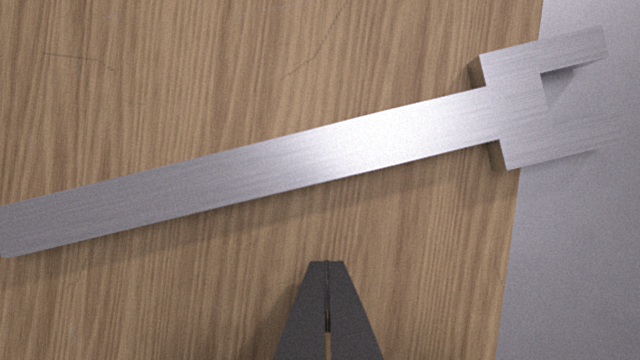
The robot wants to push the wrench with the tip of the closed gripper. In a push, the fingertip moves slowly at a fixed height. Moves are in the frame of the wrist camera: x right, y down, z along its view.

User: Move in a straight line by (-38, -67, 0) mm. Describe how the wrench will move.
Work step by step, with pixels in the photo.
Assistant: The push goes from (326, 270) to (216, 77).
In the photo, it goes mostly up.
The center of mass is at (327, 154).
The push's line passes left of the center of mass.
Pushing up, left of the center of mass, turns it clockwise.
Answer: It slides, and turns clockwise by about 25° (seen from above).
